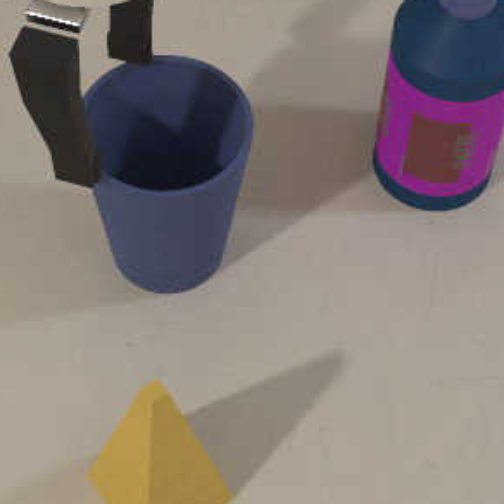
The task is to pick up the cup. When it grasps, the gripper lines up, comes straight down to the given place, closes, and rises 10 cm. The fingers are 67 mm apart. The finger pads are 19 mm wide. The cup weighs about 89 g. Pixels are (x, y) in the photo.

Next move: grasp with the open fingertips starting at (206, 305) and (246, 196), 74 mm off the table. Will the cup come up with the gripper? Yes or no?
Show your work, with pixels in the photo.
Way in: a finger hits the cup at (246, 152).
Answer: No
